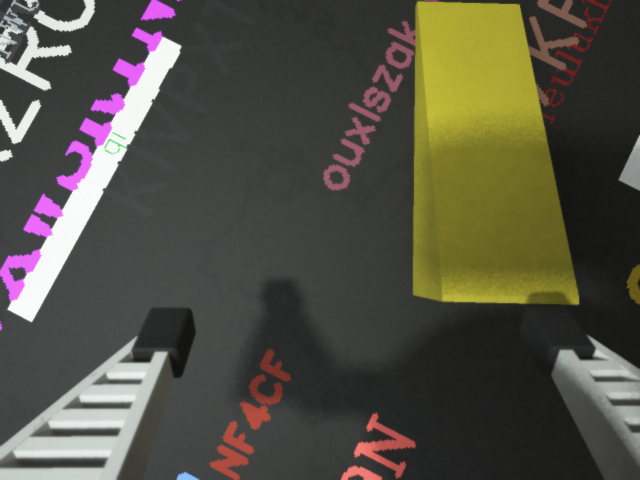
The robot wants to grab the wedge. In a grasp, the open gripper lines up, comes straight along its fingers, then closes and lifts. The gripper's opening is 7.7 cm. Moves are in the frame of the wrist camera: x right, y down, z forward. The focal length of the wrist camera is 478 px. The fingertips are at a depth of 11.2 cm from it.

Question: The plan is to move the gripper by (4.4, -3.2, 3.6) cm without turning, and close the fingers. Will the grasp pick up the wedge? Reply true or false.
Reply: true

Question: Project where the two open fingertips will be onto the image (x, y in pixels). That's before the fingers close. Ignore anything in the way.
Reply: (367, 198) and (614, 198)

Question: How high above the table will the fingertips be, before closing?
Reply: 2.7 cm

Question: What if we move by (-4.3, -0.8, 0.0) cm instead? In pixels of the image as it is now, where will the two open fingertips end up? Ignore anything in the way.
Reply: (12, 288) and (340, 287)

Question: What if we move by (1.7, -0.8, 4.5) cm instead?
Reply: (282, 273) and (516, 272)

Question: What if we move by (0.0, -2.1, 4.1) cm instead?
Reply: (228, 234) and (467, 233)

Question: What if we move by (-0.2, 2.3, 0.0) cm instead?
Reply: (188, 420) and (514, 418)
